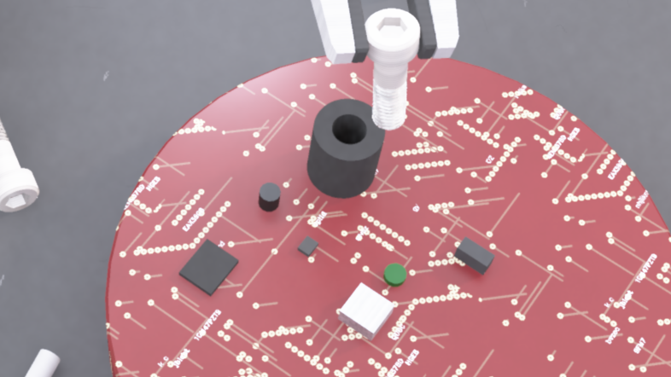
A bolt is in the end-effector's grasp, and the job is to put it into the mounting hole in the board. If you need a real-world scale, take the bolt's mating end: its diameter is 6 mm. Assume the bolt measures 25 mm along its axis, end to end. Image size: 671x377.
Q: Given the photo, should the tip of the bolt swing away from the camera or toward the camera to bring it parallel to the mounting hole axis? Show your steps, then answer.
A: If it were straight, the bolt would be seen about 32° from end-on
It's seen about 38° from end-on
Its top leans 38 - 32 = 6° away from the camera, so its tip points toward the camera
Final answer: Away

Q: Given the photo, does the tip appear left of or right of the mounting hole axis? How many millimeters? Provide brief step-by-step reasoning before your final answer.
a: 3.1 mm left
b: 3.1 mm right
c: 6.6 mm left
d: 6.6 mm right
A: Tip at (388, 117), mounting hole at (349, 129)
Gap along the axis ≈ 10.5 mm
Pushed straight in, it lands at (381, 146)
Its miss has a component of 35.2 px right
Scale that way ≈ 5.32 px/mm
Offset = 35.2 / 5.32 = 6.6 mm
Final answer: d

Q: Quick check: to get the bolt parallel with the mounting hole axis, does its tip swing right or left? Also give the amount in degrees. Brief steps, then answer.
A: Tip at (388, 117)
20 mm back along its center line: (391, 45)
If it were straight, that would be at (404, 56)
The difference has a component of 15.3 px left
At about 5.92 px/mm, that's 15.3 / 5.92 = 2.6 mm
Its top leans asin(2.6 / 20) = 7° that way, so its tip points right
Final answer: Left, 7°

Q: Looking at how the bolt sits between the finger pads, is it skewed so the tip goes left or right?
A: Right

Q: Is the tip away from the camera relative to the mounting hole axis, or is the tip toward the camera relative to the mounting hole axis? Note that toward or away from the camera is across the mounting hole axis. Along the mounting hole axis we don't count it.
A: Toward
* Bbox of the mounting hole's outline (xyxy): [331, 114, 366, 144]
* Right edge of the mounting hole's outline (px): (366, 133)
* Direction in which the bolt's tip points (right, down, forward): [0.06, 0.56, 0.83]
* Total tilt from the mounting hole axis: 9°
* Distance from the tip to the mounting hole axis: 7.0 mm
